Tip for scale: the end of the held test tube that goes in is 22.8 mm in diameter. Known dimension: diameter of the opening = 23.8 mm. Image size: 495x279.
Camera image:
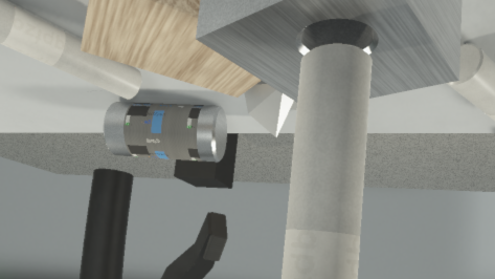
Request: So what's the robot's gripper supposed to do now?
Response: Move the held test tube 0.8 mm further from the camera. Then push it straight in.
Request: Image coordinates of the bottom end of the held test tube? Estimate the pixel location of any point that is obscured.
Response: x=336, y=60
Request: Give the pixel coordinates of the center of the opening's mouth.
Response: x=336, y=42
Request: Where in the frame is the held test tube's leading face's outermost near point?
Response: x=337, y=43
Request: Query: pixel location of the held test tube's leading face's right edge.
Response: x=368, y=60
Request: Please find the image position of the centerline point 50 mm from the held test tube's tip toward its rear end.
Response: x=324, y=210
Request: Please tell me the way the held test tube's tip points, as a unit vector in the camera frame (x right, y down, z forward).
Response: [0.10, -0.99, 0.12]
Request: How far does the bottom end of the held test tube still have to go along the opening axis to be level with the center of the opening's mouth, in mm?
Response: 6.5 mm
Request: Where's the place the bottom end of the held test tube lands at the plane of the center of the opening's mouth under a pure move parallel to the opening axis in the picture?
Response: x=337, y=41
